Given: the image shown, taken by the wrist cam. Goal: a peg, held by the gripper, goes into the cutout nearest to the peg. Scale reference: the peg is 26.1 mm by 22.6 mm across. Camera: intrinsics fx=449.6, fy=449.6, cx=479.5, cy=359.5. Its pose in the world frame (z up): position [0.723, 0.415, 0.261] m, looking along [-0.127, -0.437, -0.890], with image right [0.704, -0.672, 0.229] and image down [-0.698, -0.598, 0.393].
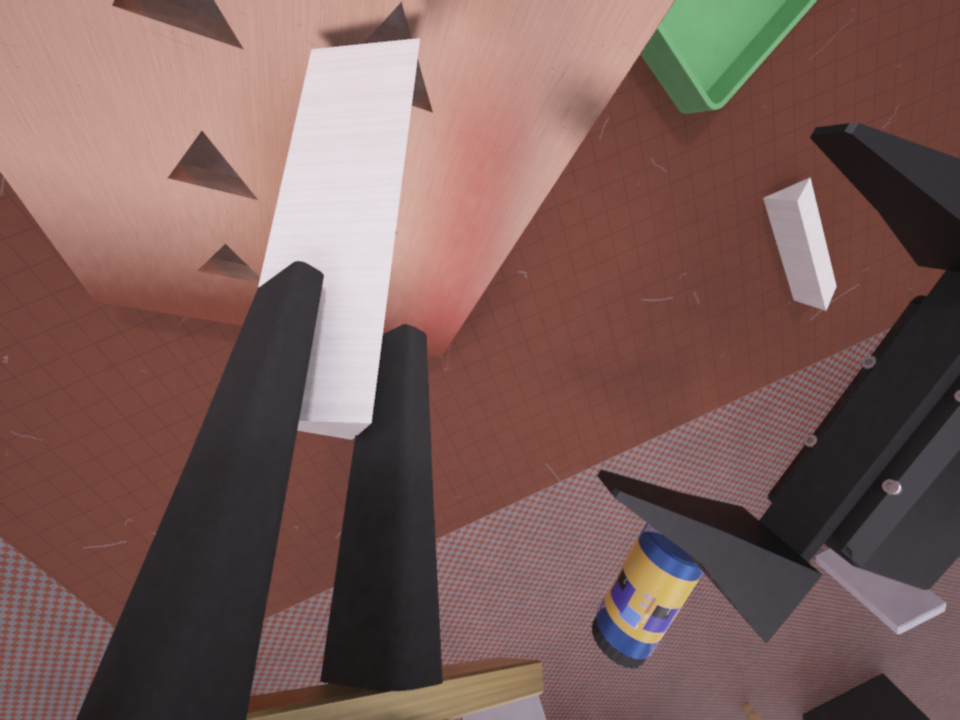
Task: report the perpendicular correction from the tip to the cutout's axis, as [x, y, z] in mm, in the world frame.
[1.6, -2.3, 0.1]
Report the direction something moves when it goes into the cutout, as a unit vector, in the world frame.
[0.57, 0.34, -0.74]
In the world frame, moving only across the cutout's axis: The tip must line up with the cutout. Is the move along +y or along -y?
-y
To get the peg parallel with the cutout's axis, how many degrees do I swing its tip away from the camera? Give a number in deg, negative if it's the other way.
8.8
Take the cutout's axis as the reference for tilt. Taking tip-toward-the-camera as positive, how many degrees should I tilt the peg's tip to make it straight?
-8.8 degrees
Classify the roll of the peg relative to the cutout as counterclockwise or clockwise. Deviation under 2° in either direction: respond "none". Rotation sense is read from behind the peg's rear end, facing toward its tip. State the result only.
Clockwise
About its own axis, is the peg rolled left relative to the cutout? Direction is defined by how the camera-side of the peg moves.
No
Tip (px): [376, 73]
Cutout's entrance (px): [389, 68]
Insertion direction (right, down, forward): [0.00, -0.90, 0.44]
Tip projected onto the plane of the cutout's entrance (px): [377, 65]
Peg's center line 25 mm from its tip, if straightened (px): [364, 143]
